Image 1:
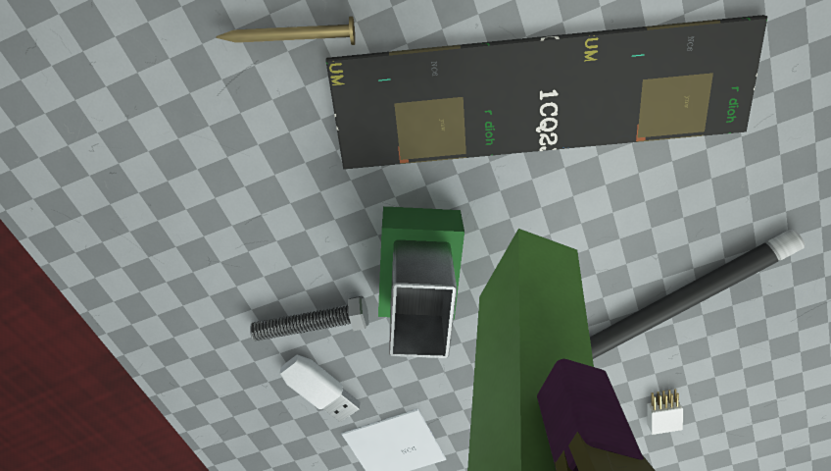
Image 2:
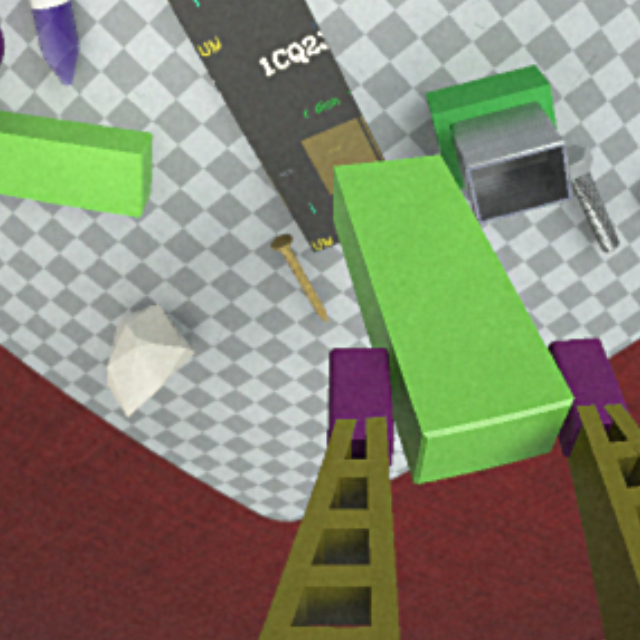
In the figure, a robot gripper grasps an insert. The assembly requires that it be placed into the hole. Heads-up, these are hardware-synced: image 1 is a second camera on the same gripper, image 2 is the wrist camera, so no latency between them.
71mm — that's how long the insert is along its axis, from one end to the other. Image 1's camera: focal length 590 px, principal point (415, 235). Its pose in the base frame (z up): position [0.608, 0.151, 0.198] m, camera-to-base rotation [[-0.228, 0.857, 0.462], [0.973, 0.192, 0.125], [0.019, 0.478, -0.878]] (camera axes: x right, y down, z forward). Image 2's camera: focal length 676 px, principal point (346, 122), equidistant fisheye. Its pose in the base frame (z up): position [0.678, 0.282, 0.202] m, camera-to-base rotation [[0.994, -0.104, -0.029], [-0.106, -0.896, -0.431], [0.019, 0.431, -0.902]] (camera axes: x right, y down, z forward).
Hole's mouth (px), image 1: (421, 322)
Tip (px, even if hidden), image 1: (526, 272)
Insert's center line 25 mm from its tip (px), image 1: (528, 343)
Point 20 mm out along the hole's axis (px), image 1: (423, 364)
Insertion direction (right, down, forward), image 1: [-0.02, -0.48, 0.88]
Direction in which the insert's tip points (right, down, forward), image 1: [0.13, -0.59, 0.80]
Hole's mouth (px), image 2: (521, 184)
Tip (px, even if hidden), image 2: (385, 187)
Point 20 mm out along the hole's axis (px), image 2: (539, 224)
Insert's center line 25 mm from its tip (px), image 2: (415, 258)
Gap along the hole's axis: 23 mm
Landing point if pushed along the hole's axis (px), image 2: (379, 142)
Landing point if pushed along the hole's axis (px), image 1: (511, 230)
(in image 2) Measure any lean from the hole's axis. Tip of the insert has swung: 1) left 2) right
1
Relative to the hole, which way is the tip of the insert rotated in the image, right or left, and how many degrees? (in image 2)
Left, 8 degrees
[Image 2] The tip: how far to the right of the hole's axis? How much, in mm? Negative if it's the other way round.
-33
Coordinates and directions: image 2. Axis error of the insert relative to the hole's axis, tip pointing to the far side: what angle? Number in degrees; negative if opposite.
-9
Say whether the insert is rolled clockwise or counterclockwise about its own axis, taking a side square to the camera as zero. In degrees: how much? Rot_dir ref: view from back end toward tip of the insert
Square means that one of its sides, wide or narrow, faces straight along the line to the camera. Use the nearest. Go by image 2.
20° clockwise
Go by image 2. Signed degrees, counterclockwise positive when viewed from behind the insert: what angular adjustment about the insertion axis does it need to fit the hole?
+16
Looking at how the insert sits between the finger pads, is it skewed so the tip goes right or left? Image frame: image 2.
Left
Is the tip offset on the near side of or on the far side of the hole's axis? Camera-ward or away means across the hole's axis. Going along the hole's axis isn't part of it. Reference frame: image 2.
Near side
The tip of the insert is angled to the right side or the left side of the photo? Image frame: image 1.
It is angled to the right side.
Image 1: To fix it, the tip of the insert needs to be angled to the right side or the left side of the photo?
It needs to be angled to the left side.
